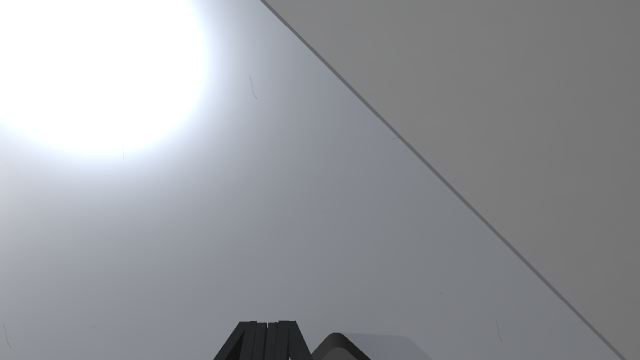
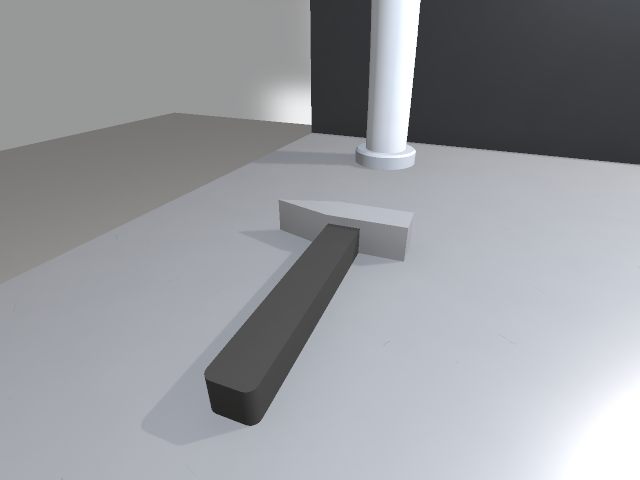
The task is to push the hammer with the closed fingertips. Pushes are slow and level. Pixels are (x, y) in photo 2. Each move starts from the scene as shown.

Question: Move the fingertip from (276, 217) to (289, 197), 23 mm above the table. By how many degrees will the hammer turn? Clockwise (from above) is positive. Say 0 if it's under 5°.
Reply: 17

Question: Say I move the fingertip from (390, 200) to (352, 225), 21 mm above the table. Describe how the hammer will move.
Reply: It slides along with almost no turn.

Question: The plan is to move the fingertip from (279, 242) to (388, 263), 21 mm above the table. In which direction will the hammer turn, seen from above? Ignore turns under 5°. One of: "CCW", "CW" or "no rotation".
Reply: CCW

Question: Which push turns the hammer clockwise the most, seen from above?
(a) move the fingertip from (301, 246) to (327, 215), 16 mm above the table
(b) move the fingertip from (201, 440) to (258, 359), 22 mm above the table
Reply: (a)

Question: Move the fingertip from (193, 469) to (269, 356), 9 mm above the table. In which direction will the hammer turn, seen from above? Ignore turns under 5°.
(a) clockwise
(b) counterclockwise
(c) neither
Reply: c

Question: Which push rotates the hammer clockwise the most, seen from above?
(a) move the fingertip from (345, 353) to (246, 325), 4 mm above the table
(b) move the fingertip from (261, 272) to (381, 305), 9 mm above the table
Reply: (a)

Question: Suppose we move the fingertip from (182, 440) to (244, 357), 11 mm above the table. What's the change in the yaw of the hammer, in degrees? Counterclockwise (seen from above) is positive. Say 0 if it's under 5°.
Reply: 0

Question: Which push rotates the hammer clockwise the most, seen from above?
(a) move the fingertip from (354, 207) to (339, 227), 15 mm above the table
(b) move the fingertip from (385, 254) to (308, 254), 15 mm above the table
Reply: (b)

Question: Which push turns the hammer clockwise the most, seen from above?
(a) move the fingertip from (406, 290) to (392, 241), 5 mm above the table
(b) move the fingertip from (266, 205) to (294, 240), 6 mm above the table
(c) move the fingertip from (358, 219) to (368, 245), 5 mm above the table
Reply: (c)
